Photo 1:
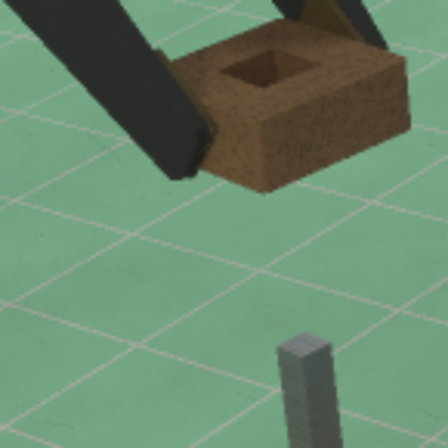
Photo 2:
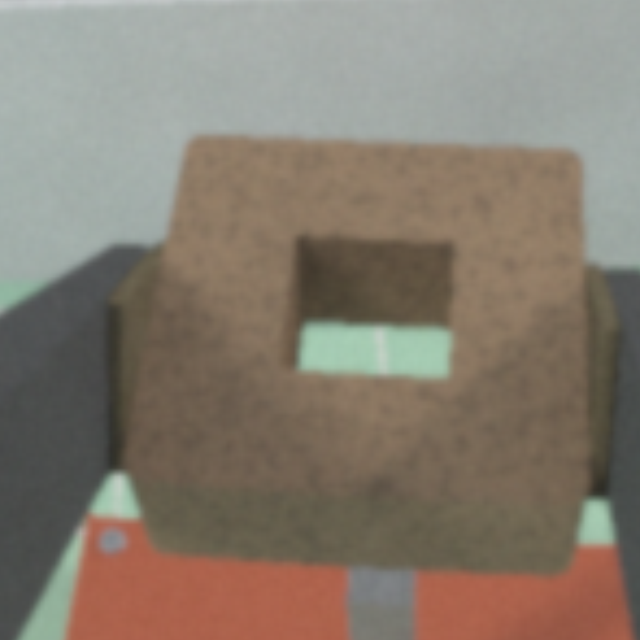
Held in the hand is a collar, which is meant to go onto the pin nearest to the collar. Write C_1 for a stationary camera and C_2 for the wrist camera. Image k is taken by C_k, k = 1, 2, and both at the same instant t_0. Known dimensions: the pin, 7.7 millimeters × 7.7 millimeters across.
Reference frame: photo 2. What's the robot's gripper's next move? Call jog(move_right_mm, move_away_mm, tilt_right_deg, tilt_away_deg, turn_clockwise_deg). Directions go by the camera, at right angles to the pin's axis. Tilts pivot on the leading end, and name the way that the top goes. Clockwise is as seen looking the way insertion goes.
jog(0.4, 0.9, 0, 0, 0)
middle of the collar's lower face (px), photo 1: [276, 137]
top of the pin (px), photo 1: [303, 344]
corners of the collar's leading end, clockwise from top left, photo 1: [140, 146], [288, 84], [415, 128], [264, 196]
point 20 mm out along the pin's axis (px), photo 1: [292, 250]
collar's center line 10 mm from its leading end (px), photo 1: [270, 86]
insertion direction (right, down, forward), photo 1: [0.10, 0.81, 0.57]
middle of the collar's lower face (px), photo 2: [372, 389]
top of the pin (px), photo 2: [382, 573]
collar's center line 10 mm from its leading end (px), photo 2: [369, 327]
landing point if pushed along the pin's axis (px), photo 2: [379, 580]
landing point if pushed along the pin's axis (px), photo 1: [301, 342]

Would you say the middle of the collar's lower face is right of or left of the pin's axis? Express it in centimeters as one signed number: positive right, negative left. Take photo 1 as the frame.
-0.03
